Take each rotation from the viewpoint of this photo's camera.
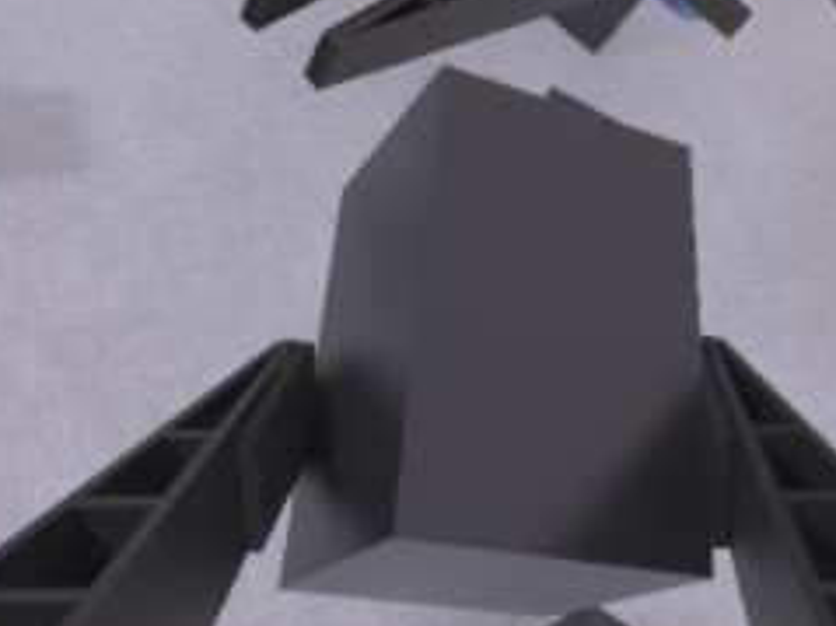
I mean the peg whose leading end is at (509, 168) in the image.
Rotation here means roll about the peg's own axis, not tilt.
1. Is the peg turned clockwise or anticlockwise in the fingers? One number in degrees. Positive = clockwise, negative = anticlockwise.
30

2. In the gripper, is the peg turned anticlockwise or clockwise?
clockwise
